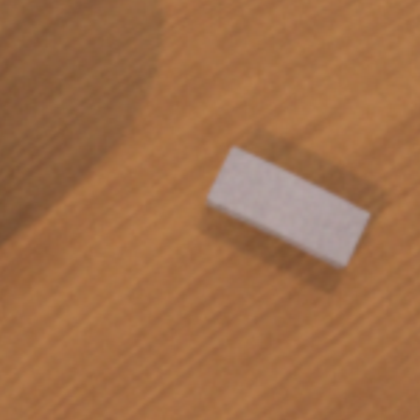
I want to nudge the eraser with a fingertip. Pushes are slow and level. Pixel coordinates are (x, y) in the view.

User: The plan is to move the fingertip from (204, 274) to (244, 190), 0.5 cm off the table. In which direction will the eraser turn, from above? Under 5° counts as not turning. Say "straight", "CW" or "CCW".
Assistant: CW
